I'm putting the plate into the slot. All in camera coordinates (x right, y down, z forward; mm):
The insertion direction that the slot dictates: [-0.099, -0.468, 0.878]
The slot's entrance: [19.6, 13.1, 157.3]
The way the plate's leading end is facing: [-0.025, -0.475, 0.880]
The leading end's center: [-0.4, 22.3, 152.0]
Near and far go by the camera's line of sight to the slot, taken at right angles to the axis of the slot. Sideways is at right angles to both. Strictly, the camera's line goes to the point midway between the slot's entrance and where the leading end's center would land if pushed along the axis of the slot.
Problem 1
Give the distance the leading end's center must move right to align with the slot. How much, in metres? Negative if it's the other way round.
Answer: +0.0215

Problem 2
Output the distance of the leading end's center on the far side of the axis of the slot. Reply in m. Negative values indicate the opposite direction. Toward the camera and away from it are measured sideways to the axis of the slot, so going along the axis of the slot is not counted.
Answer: +0.0003

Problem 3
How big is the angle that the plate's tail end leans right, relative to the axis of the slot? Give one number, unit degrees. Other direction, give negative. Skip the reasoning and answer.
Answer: -4
